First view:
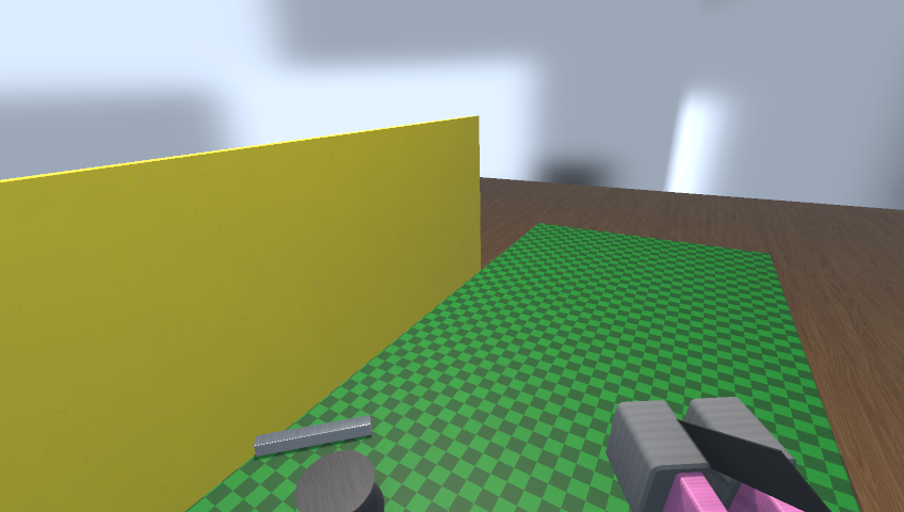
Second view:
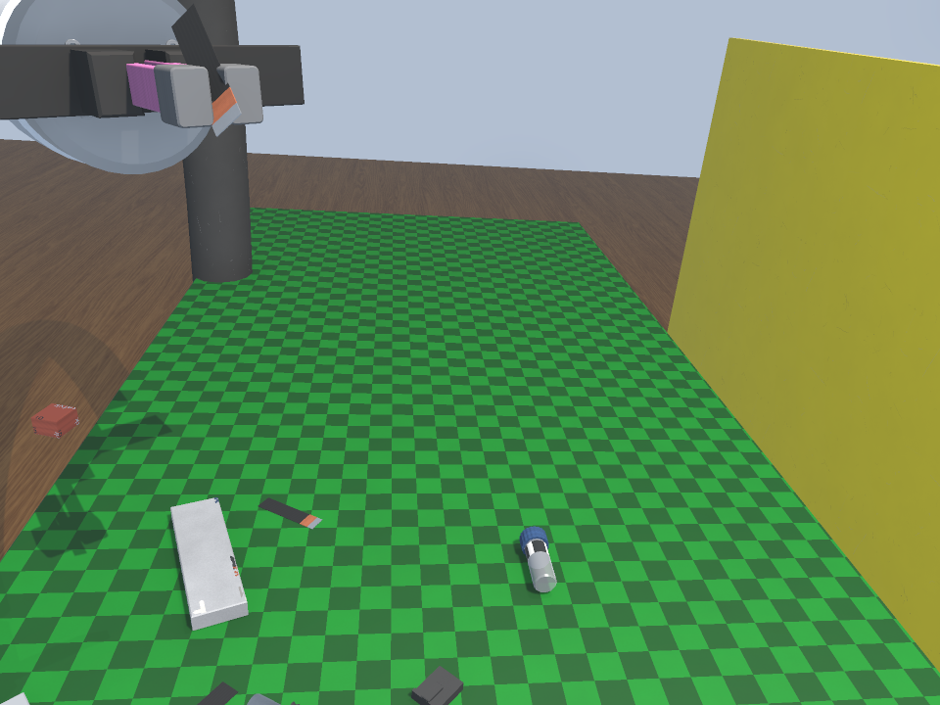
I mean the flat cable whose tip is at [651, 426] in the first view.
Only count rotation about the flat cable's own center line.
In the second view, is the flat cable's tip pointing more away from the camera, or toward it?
toward
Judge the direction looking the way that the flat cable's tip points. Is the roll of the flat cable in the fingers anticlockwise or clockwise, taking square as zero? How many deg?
anticlockwise, 32°
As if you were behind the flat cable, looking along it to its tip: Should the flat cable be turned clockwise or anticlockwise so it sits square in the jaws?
clockwise
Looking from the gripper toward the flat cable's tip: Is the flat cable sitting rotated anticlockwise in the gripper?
yes
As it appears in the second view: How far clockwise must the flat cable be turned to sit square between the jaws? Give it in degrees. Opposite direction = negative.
-32
